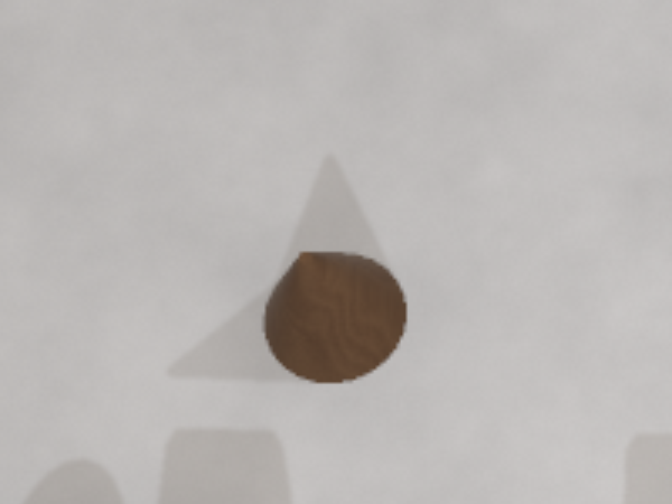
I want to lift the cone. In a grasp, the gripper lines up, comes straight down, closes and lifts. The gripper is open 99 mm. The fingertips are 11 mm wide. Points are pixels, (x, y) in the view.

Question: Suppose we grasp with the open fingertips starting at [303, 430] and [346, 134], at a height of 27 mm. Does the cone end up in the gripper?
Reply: Yes.
